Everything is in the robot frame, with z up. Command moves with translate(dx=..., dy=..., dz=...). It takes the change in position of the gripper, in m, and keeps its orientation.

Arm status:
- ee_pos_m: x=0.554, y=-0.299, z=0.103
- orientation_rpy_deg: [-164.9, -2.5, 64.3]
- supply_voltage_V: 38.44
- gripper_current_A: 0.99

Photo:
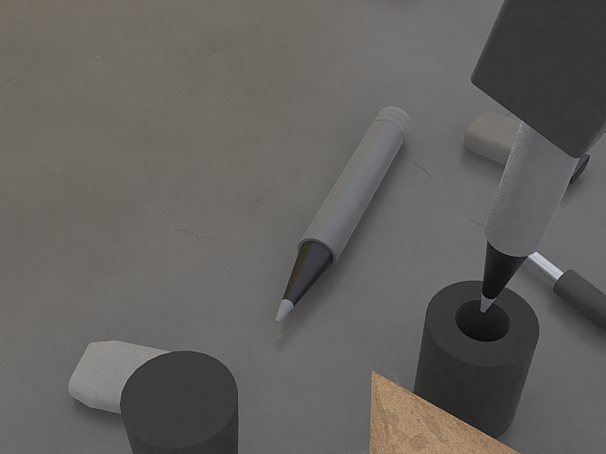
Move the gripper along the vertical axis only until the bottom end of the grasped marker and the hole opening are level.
translate(dx=0.000, dy=0.000, dz=0.000)

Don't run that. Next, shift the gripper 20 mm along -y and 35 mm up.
translate(dx=0.000, dy=-0.020, dz=0.035)

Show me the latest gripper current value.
0.99 A
